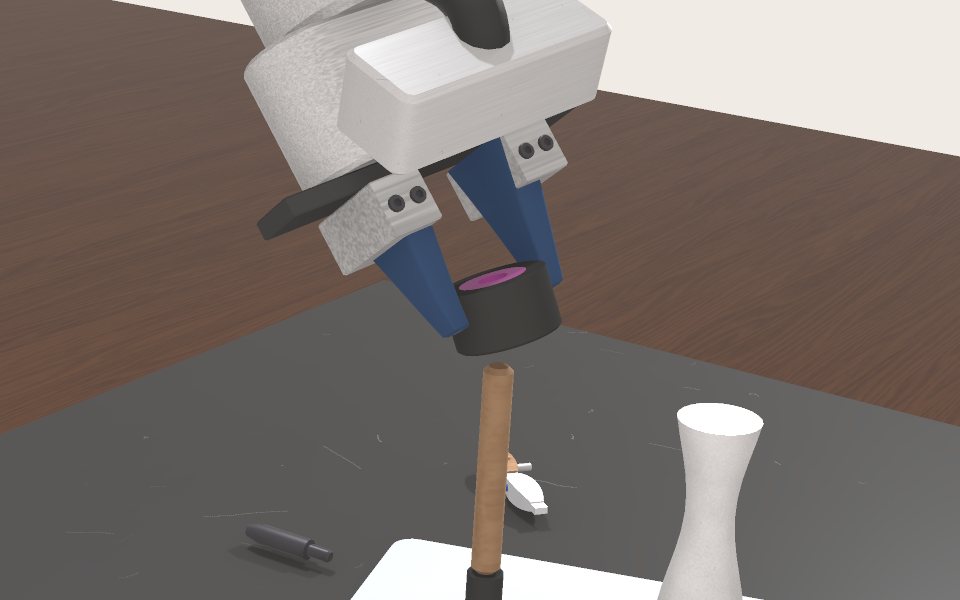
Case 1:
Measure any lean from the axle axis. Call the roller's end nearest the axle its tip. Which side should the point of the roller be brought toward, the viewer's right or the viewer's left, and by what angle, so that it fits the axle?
The viewer's left, 20.0°

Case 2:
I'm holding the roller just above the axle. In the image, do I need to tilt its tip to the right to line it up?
No

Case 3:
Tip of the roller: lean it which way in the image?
Left

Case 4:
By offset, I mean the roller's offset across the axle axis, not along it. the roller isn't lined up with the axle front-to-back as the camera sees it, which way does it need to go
forward, toward the camera

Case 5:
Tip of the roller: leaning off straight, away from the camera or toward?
Toward

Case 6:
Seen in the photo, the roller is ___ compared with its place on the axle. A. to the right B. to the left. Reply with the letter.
A

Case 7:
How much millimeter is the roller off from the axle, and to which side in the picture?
2.7 mm to the right
